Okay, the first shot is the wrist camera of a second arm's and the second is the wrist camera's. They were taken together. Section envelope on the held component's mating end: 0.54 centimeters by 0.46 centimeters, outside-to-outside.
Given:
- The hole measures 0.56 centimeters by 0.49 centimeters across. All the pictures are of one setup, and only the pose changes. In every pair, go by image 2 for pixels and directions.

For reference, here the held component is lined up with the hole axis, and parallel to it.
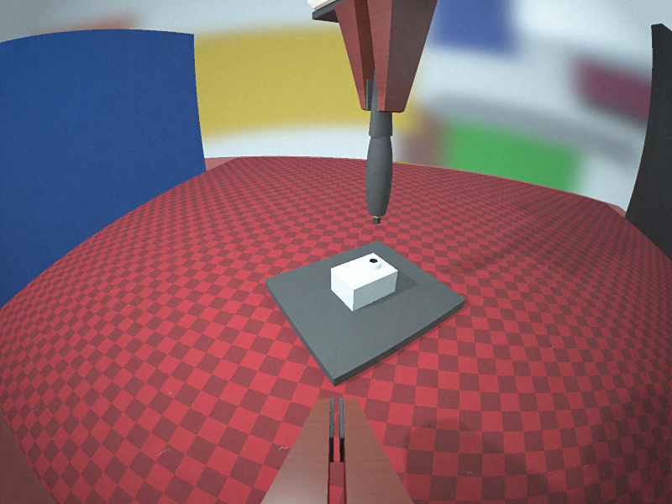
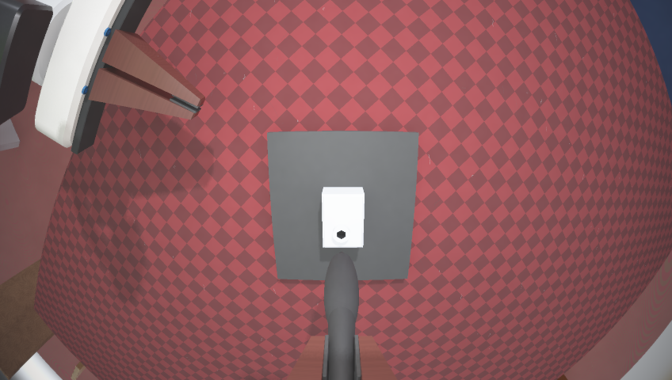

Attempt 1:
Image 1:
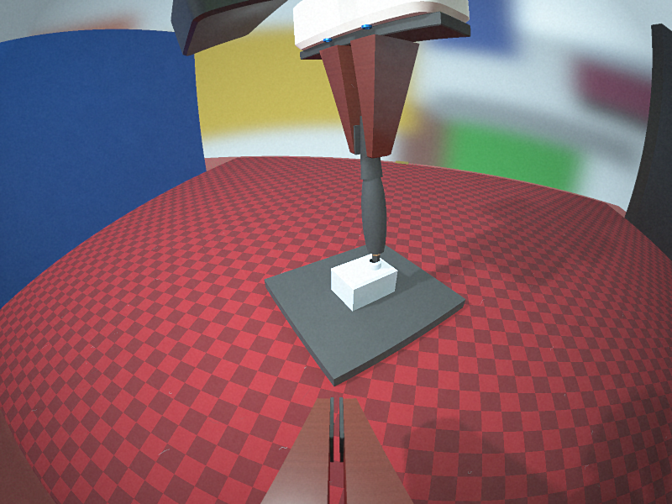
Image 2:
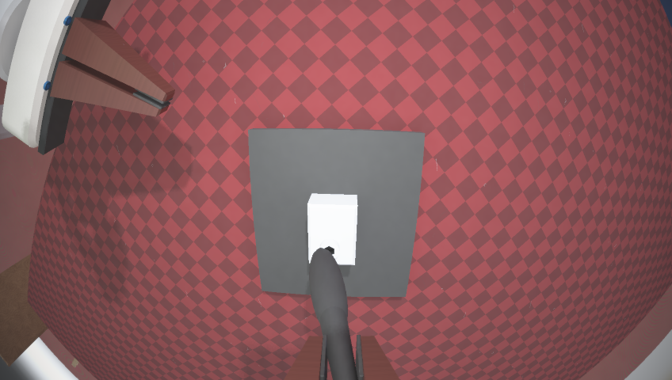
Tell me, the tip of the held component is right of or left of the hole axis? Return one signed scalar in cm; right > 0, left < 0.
-0.42

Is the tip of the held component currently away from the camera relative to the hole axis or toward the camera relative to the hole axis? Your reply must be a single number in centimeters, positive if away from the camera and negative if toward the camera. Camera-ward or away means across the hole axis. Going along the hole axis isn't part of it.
-0.06

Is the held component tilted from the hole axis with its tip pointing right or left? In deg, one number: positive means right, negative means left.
-10

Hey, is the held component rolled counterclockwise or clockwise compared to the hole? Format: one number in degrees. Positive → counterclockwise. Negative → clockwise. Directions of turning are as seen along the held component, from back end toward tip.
4
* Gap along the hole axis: 0.30 cm

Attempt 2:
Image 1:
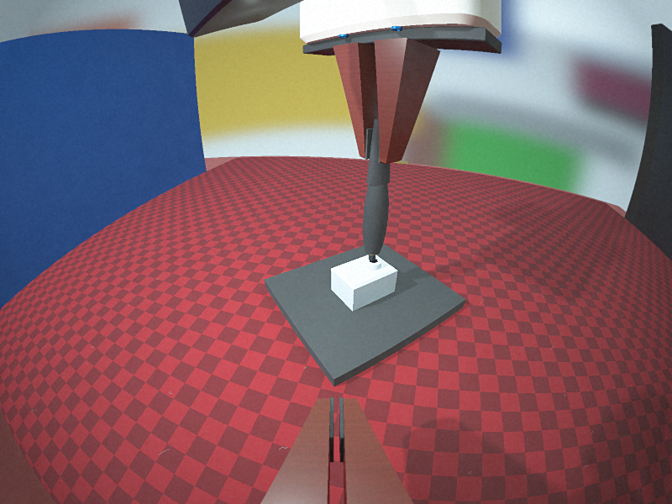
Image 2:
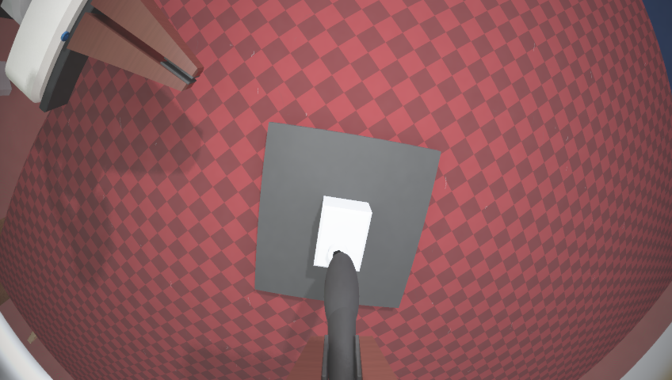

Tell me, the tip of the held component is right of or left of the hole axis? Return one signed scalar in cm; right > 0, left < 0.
0.17

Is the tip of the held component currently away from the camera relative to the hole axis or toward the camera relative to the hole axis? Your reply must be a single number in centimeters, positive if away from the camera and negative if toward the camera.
0.02

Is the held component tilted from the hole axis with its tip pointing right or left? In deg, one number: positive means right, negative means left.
1

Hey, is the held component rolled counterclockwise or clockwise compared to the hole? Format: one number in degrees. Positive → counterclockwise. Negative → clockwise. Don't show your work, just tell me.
-5
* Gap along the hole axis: 0.05 cm

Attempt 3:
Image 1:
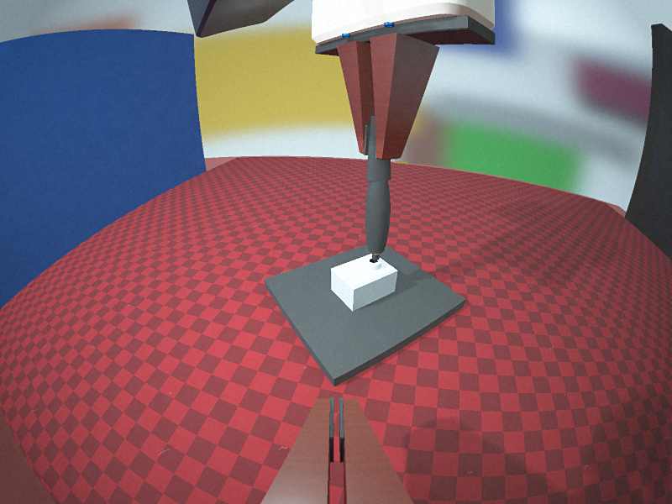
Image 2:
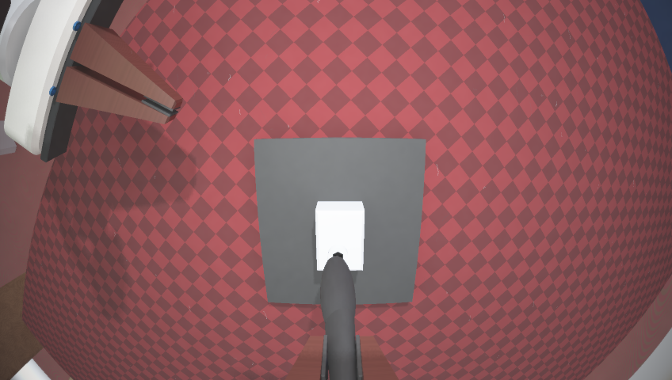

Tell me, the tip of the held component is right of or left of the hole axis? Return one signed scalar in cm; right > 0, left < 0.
-0.12

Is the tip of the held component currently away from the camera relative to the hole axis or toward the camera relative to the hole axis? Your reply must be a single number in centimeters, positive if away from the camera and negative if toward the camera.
0.07

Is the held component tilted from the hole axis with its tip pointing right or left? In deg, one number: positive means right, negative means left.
-2

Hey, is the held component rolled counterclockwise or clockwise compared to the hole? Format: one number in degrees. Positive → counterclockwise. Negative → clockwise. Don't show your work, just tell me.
-22
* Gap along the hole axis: 0.22 cm
